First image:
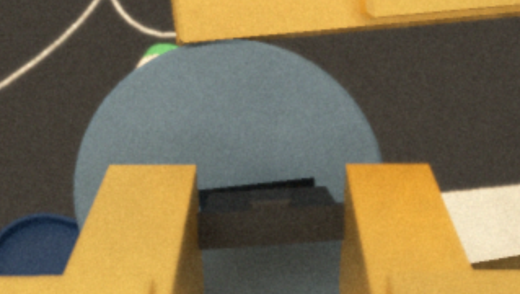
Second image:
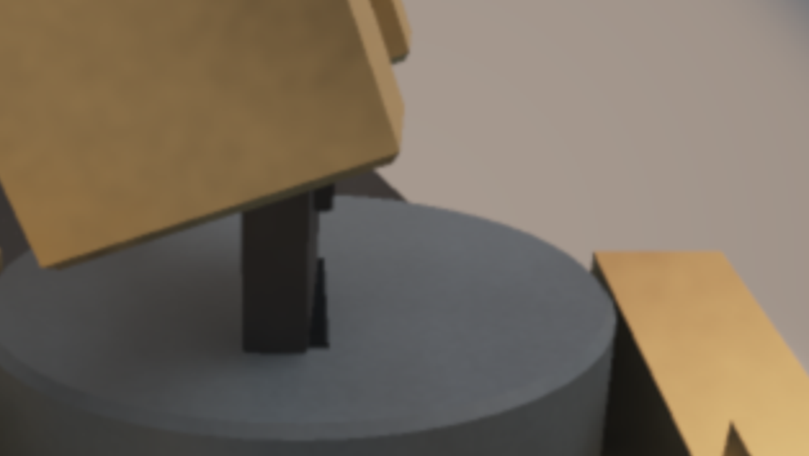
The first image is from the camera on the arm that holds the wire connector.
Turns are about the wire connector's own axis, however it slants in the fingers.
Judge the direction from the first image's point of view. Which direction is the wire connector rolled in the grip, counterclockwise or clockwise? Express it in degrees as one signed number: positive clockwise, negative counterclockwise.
-3

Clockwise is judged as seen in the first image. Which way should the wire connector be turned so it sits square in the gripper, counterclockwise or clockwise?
Clockwise
